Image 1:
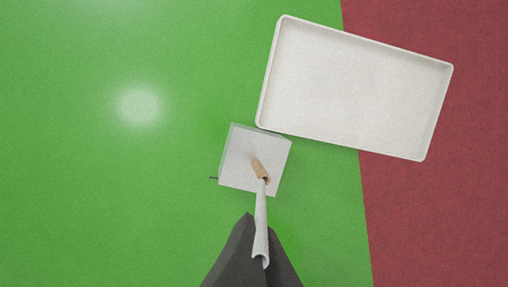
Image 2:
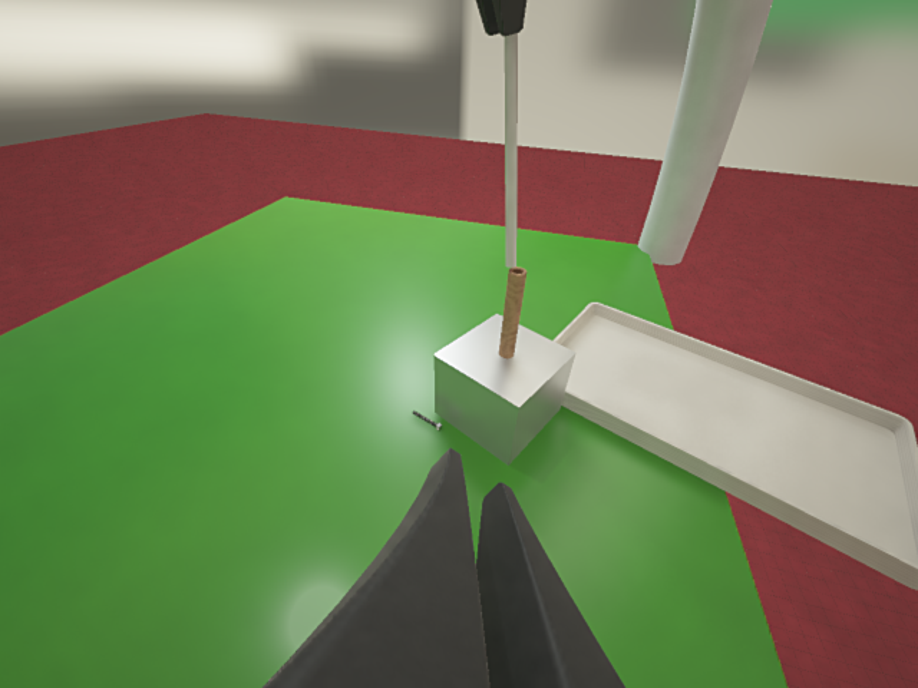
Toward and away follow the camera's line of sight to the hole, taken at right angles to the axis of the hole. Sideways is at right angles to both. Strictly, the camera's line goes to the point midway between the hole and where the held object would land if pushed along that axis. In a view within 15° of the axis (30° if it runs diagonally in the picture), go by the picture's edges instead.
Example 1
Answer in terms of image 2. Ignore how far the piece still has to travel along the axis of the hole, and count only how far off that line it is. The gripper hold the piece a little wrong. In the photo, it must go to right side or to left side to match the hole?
Right side
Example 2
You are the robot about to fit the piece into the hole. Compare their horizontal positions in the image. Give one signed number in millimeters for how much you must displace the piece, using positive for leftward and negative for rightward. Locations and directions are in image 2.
-4 mm
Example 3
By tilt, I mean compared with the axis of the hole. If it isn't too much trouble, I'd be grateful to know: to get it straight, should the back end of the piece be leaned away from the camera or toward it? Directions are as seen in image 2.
Toward
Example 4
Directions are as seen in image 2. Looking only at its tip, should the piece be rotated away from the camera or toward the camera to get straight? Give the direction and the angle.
Away from the camera, 11°
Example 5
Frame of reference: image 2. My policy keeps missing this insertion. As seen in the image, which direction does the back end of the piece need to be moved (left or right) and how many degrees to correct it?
Right, 7 degrees
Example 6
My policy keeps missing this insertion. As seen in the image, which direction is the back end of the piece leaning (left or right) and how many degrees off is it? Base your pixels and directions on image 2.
Left, 7 degrees
